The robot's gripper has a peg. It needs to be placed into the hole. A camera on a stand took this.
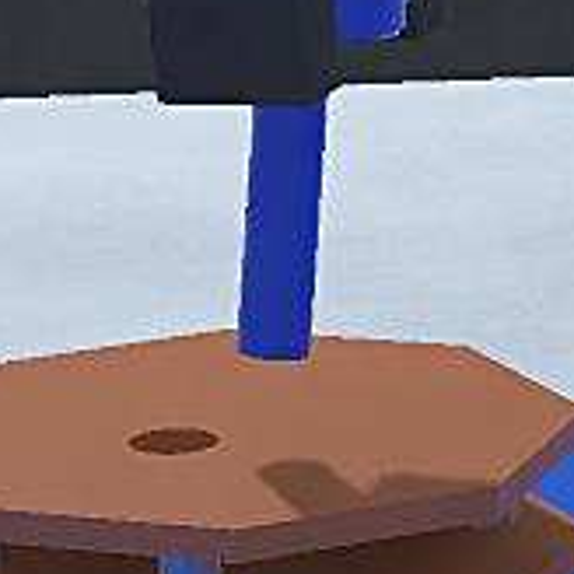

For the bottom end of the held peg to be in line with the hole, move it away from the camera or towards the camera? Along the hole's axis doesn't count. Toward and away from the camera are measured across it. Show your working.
Leading end at (273, 351), hole at (173, 441)
Gap along the axis ≈ 7.8 mm
Pushed straight in, it lands at (276, 447)
Its miss has a component of 10.4 px towards the camera
Scale that way ≈ 3.53 px/mm
Offset = 10.4 / 3.53 = 2.9 mm
Answer: away
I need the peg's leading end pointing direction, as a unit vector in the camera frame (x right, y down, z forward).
[-0.07, 1.00, 0.05]
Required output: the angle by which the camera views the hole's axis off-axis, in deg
74
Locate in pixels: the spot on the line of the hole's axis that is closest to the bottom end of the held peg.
(169, 346)
